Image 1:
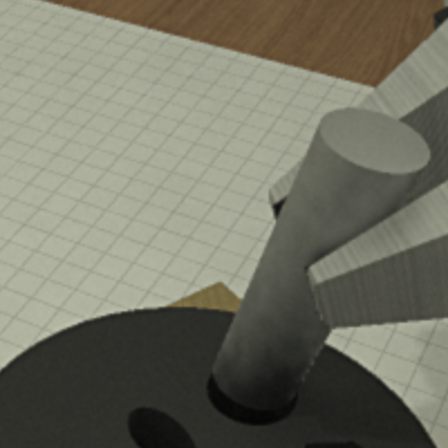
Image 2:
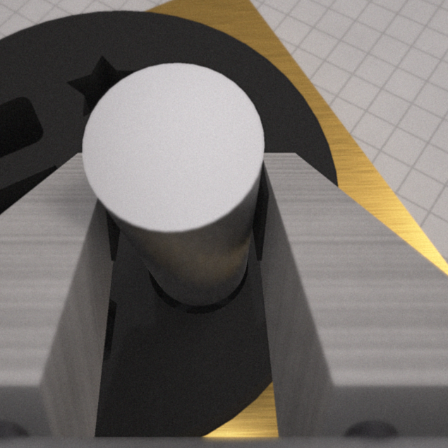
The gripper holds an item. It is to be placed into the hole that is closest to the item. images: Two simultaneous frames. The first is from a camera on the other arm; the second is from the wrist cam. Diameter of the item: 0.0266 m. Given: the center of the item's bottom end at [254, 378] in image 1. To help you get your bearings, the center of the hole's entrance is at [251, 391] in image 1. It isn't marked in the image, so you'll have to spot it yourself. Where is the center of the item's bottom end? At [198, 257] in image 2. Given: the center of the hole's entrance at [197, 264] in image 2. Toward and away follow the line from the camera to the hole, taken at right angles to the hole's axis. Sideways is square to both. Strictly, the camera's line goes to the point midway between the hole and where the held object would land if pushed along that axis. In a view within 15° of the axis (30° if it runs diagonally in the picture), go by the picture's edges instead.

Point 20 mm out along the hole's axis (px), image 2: [194, 237]
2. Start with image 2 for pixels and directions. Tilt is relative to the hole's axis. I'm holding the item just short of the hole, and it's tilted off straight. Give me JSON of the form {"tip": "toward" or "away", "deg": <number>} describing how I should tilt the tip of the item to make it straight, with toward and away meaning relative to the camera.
{"tip": "toward", "deg": 7.8}
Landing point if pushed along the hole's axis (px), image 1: [250, 390]
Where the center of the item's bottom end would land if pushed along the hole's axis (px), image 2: [199, 263]
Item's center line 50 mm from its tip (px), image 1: [323, 241]
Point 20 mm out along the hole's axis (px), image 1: [266, 344]
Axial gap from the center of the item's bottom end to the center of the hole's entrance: 5.4 mm
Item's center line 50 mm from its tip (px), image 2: [185, 201]
